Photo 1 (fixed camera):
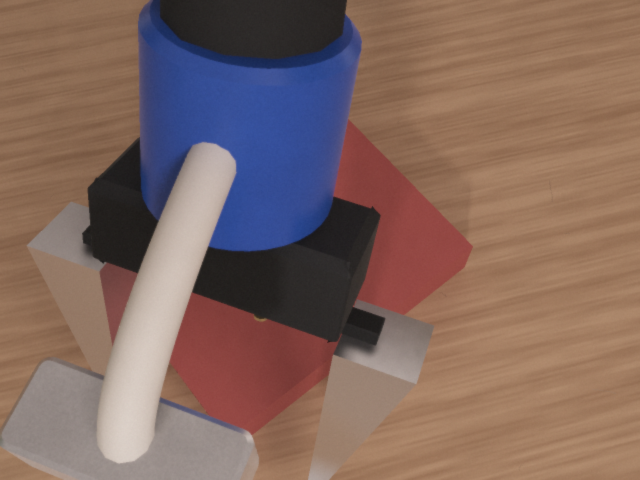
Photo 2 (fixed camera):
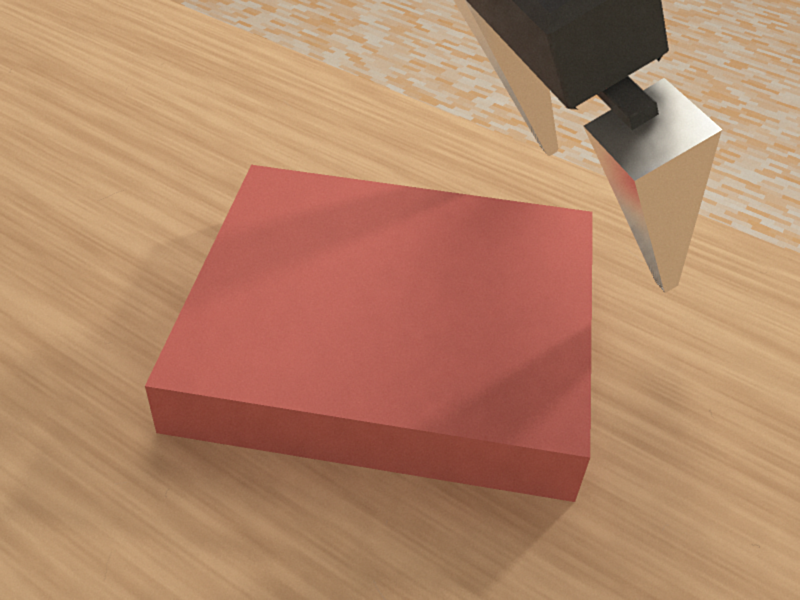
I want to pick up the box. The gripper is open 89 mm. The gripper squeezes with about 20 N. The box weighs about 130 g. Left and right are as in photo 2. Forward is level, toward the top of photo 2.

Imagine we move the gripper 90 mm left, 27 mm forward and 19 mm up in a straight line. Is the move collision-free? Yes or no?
Yes
